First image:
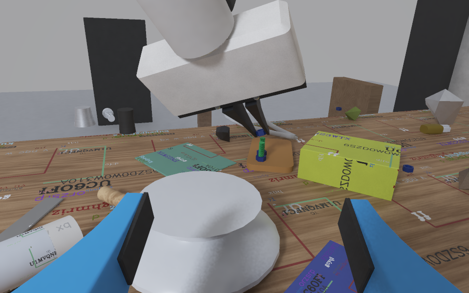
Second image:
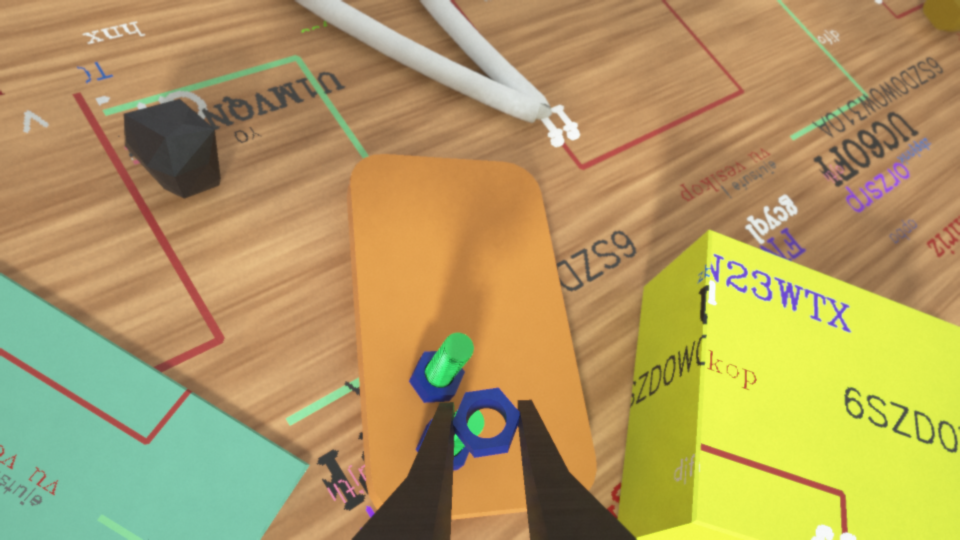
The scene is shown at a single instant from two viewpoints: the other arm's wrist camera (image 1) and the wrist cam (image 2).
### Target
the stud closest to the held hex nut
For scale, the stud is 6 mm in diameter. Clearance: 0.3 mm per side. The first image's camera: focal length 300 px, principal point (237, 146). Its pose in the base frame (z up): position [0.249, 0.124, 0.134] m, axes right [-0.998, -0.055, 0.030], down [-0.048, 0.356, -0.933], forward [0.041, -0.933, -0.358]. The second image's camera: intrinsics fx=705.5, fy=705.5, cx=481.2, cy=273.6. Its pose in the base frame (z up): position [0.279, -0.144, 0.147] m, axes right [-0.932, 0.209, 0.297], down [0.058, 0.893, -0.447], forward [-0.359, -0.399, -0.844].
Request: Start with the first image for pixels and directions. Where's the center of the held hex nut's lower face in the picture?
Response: (262, 134)
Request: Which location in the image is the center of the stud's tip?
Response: (261, 142)
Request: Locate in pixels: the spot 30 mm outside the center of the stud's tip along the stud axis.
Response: (263, 114)
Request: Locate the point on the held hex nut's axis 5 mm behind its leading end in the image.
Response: (260, 130)
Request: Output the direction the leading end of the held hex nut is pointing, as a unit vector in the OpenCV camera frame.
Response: [0.27, 0.93, 0.25]
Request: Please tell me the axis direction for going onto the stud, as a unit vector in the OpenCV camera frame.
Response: [-0.03, 0.93, 0.36]
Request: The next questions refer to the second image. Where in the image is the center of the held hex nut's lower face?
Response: (486, 427)
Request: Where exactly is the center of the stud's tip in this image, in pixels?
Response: (469, 420)
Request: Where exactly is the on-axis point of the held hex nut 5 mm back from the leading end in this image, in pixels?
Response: (486, 418)
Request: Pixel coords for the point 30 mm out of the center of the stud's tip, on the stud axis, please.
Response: (528, 364)
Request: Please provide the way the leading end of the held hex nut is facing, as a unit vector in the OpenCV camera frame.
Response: [0.02, 0.48, 0.88]
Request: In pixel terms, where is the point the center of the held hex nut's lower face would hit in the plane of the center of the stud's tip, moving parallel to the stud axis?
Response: (470, 441)
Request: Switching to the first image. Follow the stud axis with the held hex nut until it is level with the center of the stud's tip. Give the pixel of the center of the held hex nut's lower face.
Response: (261, 143)
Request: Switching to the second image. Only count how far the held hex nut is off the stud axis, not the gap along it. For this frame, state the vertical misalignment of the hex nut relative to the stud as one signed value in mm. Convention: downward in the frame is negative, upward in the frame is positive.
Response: -3.7 mm
